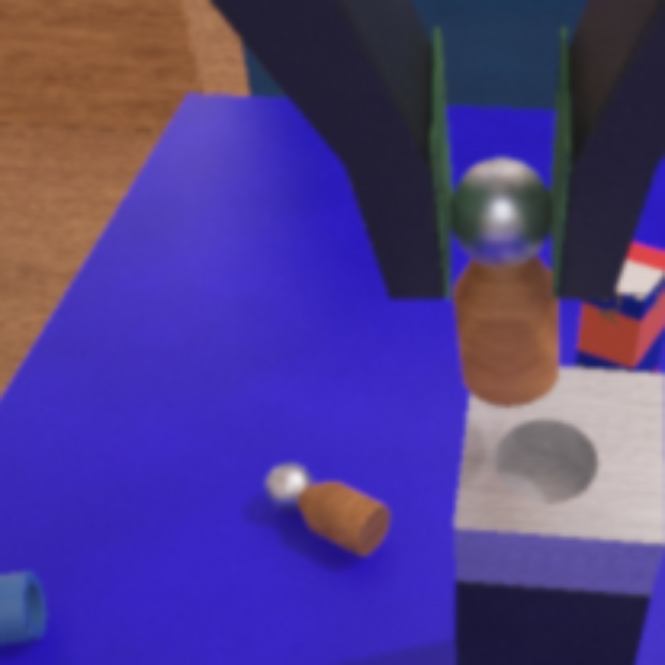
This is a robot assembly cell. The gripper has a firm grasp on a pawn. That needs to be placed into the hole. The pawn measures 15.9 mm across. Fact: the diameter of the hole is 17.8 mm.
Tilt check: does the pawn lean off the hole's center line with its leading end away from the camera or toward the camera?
toward

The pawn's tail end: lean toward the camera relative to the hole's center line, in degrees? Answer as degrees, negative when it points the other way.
-4

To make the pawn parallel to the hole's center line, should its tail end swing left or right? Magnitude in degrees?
right, 4 degrees

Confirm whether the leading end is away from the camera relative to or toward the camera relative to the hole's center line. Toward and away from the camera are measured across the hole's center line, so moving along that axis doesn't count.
away

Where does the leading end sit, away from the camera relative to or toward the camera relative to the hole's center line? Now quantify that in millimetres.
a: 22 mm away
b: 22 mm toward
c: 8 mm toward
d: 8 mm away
d

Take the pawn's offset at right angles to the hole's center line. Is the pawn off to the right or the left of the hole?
It's off to the left.

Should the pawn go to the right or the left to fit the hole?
It should go to the right.

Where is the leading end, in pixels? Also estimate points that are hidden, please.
(510, 373)

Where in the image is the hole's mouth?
(546, 460)

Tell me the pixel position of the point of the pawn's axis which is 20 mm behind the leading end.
(505, 277)

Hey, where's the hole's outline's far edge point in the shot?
(548, 419)

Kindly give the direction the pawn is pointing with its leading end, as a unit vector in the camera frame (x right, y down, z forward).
[0.04, 0.58, 0.81]

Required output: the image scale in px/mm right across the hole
5.8

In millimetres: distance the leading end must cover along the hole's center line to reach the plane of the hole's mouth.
13 mm

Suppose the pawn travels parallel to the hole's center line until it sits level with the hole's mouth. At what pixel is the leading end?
(509, 422)

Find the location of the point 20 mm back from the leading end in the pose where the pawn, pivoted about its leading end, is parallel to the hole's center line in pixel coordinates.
(514, 283)
